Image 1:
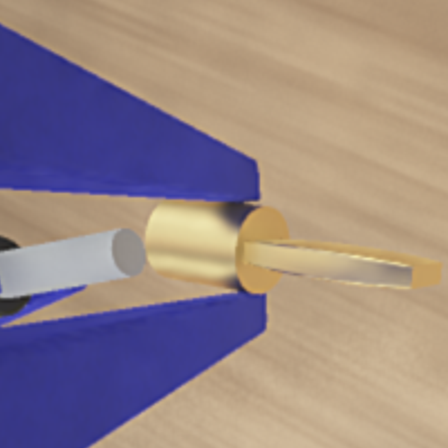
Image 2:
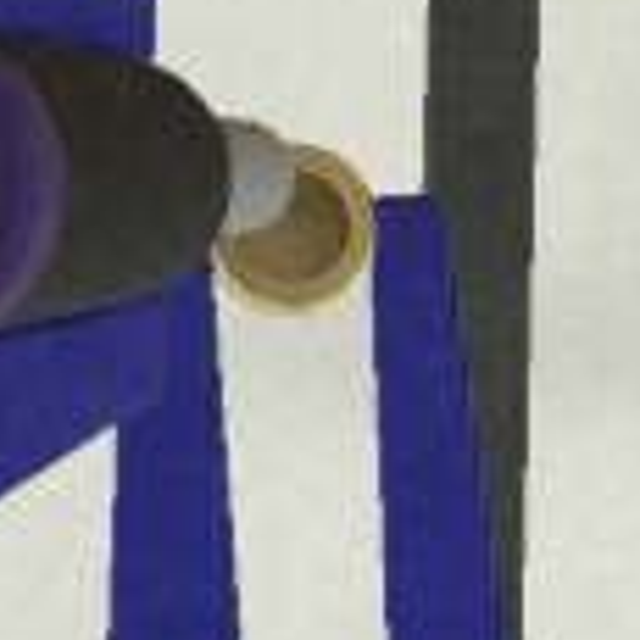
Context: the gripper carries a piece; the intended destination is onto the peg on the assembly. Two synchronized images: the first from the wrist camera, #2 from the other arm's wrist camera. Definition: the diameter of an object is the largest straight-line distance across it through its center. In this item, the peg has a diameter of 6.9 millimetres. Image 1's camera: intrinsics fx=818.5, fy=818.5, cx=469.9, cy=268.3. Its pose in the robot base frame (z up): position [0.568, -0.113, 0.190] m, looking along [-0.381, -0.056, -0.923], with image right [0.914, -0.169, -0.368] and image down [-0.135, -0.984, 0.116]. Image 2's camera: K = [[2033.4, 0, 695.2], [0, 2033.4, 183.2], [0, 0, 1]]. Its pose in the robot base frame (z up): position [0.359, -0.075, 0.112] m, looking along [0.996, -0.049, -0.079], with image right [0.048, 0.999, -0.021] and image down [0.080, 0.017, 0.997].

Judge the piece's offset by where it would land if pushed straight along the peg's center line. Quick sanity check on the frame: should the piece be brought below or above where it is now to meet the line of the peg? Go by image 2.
Above
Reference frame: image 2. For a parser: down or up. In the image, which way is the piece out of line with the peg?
down
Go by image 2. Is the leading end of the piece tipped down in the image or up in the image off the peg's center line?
Up
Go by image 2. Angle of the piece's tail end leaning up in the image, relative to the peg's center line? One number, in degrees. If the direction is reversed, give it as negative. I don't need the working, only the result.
-5
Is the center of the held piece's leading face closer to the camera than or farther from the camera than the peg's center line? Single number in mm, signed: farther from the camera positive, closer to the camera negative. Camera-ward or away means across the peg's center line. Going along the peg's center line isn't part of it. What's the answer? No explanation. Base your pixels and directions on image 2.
-0.4
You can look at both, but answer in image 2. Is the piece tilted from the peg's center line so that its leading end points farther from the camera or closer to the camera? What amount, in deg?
16° closer
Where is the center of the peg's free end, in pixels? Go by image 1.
(129, 252)
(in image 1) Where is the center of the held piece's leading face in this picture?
(175, 236)
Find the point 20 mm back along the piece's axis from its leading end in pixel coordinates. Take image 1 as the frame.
(302, 256)
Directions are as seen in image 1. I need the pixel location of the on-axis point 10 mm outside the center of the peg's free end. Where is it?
(189, 241)
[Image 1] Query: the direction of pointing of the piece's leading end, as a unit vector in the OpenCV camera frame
[-0.92, -0.13, 0.38]
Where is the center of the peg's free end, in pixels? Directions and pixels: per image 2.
(238, 175)
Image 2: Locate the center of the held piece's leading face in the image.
(292, 226)
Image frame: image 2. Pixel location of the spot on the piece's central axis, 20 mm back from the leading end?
(285, 246)
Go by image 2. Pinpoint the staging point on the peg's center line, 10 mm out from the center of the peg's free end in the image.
(280, 174)
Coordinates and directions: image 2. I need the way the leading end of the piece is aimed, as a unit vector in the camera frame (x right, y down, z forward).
[0.22, -0.10, -0.97]
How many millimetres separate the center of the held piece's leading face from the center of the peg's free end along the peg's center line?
10.4 mm
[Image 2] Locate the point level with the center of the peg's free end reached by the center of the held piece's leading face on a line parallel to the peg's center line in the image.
(250, 231)
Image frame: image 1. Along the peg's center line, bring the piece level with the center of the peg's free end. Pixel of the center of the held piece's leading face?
(111, 248)
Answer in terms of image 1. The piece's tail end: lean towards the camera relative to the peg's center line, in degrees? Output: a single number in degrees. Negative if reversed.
+7
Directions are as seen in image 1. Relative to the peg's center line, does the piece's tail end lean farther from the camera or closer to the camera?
Closer
